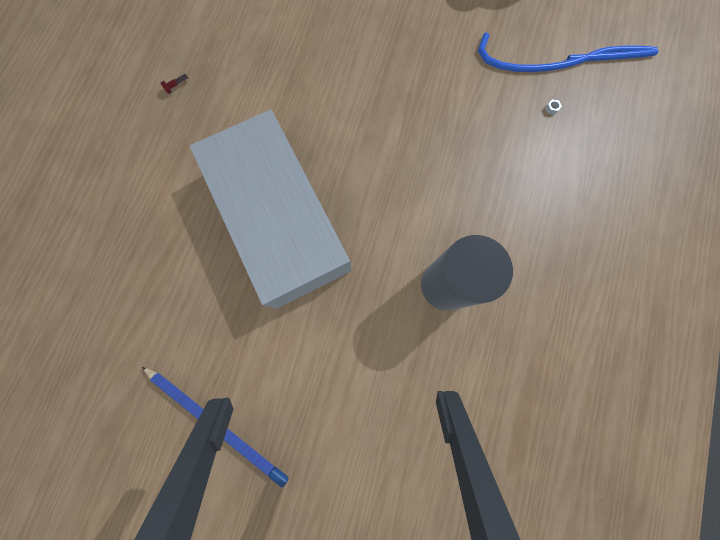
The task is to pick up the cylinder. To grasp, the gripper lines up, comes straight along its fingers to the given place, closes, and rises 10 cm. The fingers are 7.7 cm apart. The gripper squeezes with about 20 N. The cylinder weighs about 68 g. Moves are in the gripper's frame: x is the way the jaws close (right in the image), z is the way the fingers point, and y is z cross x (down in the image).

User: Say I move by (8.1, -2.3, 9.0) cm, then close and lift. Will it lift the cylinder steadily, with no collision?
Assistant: No.

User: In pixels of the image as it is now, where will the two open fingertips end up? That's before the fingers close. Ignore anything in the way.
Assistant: (413, 230) and (549, 226)

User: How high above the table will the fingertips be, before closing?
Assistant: 6.5 cm
